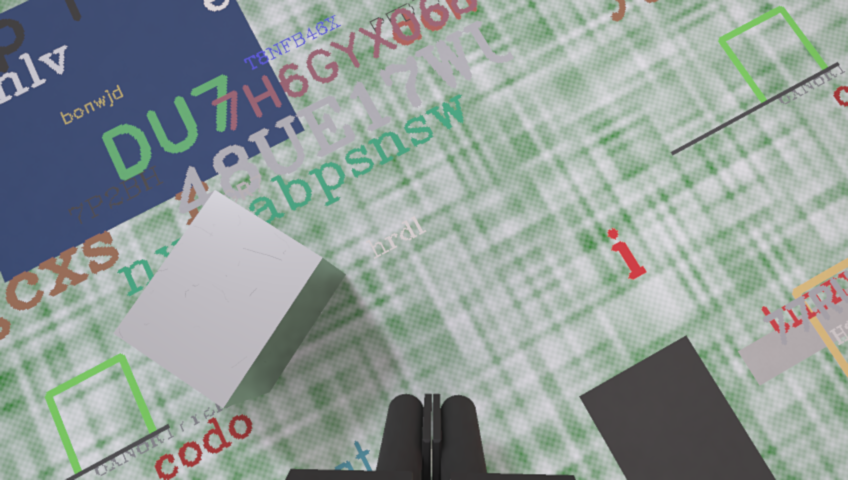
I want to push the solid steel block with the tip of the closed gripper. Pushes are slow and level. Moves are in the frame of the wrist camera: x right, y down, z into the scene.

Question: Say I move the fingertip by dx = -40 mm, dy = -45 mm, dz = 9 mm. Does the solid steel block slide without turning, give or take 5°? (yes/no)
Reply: no
